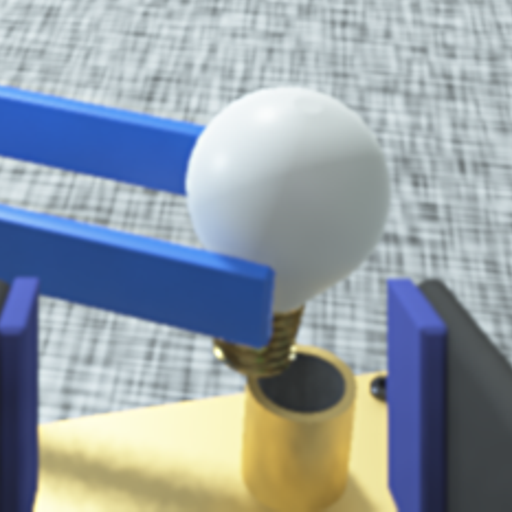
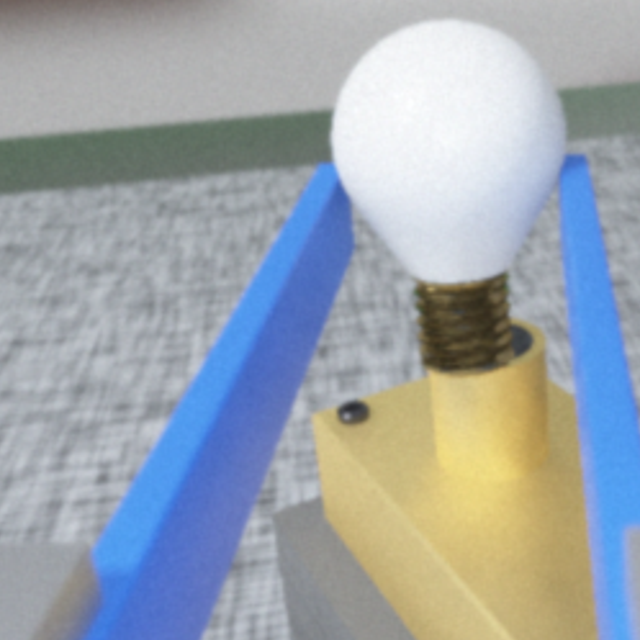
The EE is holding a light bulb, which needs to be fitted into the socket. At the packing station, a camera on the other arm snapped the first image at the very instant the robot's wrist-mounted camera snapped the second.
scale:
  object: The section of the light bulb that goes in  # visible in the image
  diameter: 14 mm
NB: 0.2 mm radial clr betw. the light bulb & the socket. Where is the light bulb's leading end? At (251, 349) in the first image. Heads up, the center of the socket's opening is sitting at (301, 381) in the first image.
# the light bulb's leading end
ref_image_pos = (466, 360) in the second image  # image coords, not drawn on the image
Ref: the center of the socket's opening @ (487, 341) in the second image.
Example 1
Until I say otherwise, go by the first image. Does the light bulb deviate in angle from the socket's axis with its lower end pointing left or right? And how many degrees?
Left, 7°
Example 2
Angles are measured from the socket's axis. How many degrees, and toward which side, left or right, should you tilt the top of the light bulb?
7 degrees, left
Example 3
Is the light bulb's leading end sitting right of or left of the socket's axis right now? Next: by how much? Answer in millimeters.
Left, 9 mm
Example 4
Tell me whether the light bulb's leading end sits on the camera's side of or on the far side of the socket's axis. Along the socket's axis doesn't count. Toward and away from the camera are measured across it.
Far side
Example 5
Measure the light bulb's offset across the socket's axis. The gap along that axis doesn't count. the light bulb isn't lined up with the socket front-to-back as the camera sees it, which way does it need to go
forward, toward the camera
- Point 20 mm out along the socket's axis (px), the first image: (310, 281)
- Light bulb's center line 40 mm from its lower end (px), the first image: (297, 148)
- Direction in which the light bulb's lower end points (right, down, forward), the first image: [-0.15, 0.90, 0.41]
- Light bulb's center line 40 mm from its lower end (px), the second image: (445, 81)
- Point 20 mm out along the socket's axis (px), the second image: (479, 219)
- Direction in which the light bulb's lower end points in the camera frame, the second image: [0.06, 0.97, 0.25]
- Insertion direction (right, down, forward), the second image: [0.05, 0.93, 0.37]
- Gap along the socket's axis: 2 mm
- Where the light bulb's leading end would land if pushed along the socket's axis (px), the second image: (467, 371)
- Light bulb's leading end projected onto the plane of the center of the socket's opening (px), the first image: (250, 358)
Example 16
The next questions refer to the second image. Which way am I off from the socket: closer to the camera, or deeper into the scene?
Closer to the camera.
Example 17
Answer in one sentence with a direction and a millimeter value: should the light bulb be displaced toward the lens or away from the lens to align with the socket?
It should be displaced 9 mm away from the lens.
